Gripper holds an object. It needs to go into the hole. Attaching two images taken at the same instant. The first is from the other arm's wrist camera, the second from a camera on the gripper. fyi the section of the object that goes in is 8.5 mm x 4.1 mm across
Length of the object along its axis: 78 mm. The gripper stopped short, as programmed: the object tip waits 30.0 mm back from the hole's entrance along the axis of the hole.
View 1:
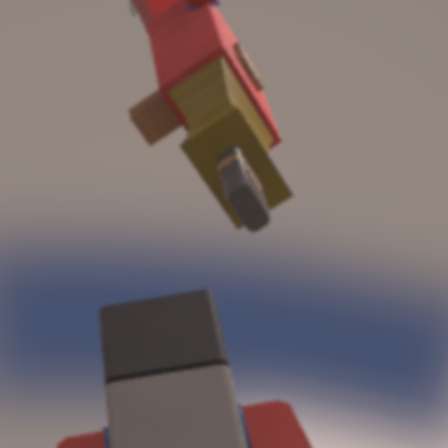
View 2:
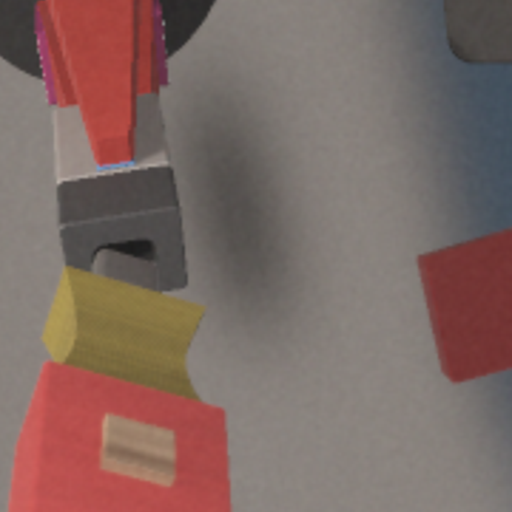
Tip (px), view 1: [249, 209]
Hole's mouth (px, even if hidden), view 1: [164, 352]
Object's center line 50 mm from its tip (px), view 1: [212, 84]
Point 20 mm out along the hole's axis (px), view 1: [151, 265]
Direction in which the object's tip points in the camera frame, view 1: [0.08, 0.65, -0.76]
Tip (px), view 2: [124, 268]
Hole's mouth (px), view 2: [124, 258]
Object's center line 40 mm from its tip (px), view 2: [118, 457]
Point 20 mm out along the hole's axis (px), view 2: [133, 328]
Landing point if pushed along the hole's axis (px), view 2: [112, 163]
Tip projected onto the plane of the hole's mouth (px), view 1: [284, 332]
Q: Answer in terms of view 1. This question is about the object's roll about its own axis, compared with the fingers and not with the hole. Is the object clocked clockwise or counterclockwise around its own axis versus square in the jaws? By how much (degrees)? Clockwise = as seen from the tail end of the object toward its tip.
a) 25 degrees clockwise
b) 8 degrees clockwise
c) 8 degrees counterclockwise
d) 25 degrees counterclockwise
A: a
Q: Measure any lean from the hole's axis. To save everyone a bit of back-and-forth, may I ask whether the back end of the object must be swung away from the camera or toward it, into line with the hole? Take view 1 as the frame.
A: Toward
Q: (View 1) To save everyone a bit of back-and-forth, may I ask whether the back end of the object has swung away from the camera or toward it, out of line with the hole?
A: Away
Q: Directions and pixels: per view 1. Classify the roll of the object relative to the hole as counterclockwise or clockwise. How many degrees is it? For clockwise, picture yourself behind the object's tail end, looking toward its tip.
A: Clockwise, 25 degrees
